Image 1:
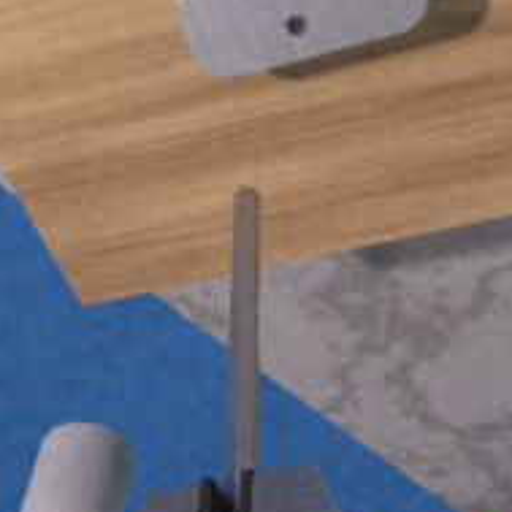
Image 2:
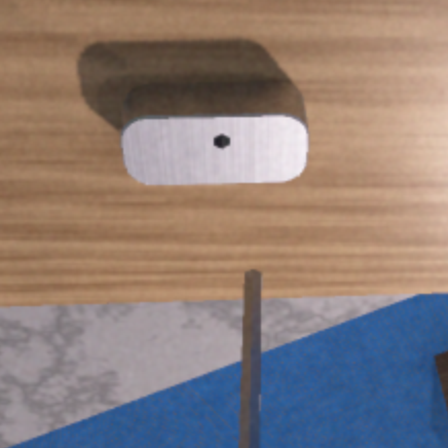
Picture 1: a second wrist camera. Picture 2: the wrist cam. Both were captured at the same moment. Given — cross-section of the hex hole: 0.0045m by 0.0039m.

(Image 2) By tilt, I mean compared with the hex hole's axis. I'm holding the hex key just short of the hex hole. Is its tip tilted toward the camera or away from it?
Away from the camera.

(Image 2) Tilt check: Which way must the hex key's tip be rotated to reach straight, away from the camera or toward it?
The tip must be rotated 5° toward the camera.

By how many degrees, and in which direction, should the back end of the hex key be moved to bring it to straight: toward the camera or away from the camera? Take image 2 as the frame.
5°, away from the camera

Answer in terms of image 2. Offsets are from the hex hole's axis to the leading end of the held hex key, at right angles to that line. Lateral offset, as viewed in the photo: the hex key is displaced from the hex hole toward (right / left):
Right

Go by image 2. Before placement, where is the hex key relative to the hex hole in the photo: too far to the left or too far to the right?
It's too far to the right.

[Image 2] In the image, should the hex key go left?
Yes

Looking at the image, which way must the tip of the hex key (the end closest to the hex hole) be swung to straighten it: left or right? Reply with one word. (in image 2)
left

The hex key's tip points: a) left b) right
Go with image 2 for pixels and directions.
b

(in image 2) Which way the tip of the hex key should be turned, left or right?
It should be turned to the left.

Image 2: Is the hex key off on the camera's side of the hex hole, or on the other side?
the camera's side

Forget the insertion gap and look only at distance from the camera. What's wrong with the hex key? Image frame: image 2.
Too close to the camera.
